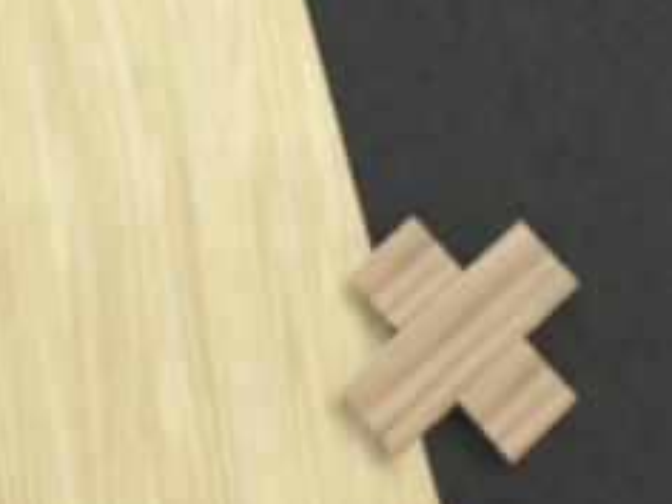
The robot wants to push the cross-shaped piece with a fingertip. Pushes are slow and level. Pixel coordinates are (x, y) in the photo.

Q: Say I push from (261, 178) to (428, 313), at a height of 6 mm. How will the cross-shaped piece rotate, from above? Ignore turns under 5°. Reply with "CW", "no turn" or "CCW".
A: no turn
